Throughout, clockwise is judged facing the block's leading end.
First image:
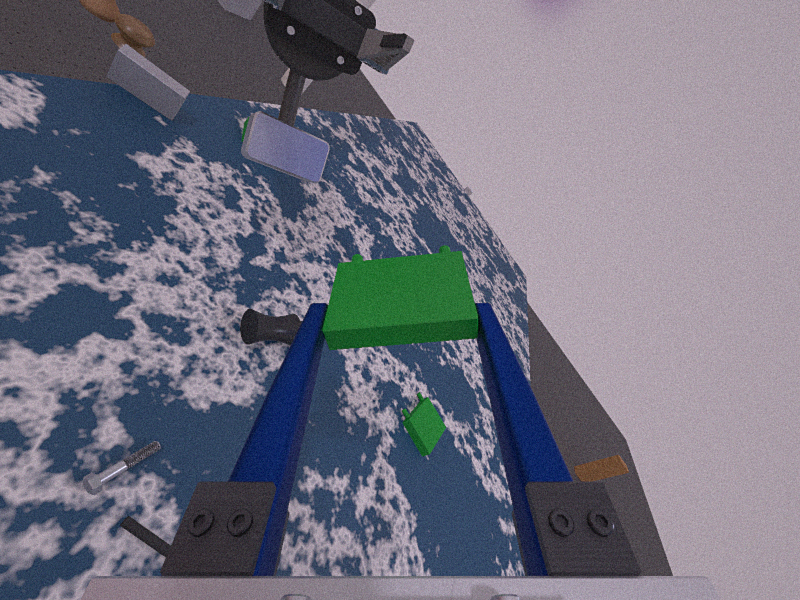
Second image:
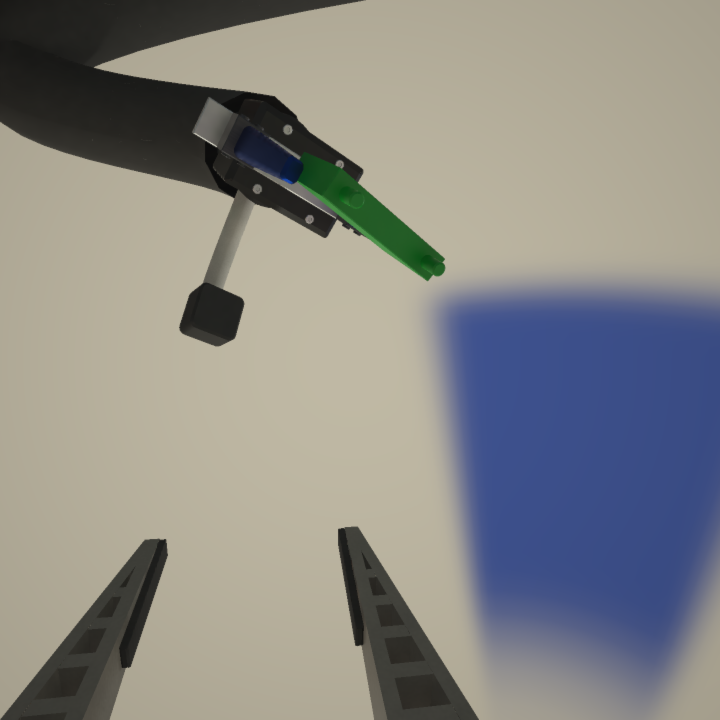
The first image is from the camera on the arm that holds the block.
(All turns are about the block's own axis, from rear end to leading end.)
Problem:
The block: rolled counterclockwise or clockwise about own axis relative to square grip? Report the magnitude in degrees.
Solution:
clockwise, 7 degrees
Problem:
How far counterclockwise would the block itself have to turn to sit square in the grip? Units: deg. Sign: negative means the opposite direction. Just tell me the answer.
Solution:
+7
